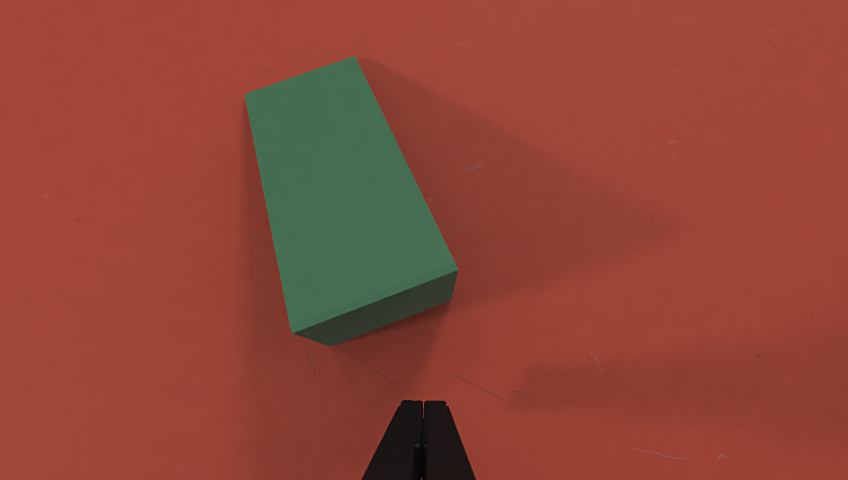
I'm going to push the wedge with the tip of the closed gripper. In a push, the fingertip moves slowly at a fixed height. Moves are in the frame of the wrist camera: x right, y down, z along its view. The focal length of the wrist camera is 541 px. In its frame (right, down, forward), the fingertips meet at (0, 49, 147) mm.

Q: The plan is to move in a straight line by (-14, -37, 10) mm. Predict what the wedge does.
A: It slides along with almost no turn.

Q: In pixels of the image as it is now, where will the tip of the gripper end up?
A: (374, 283)

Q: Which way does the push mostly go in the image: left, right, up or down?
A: up

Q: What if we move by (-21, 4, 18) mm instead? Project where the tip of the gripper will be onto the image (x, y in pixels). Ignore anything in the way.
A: (354, 414)

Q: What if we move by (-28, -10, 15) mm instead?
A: (329, 372)

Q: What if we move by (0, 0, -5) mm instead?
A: (423, 427)

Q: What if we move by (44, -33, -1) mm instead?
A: (586, 300)
